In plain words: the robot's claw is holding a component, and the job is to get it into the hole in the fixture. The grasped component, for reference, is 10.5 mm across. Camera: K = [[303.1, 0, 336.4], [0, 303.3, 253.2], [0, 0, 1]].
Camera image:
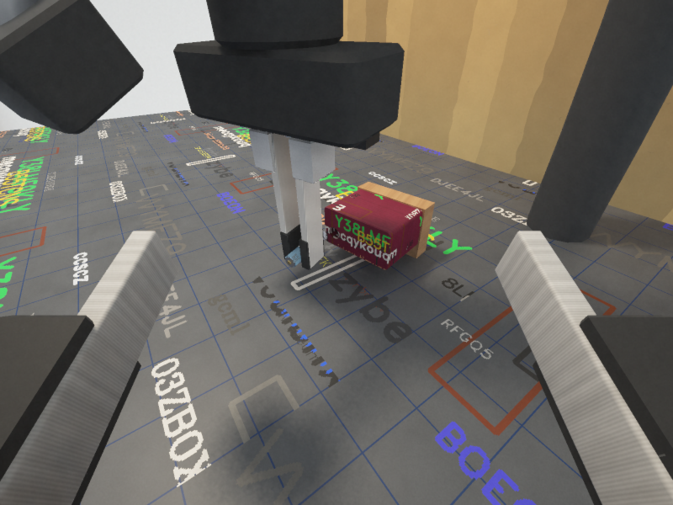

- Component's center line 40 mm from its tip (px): (293, 259)
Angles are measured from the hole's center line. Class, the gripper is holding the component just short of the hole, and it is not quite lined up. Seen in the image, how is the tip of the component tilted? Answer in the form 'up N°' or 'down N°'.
up 8°
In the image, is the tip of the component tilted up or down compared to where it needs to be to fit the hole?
up
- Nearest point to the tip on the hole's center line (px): (327, 237)
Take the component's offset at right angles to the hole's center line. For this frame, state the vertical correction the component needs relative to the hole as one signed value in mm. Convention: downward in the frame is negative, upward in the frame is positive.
-4.4 mm
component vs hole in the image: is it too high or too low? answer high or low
high
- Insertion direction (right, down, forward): [0.67, -0.44, 0.60]
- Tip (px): (322, 234)
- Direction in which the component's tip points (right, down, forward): [0.55, -0.53, 0.65]
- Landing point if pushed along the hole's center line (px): (329, 230)
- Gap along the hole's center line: 8.8 mm
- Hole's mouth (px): (334, 233)
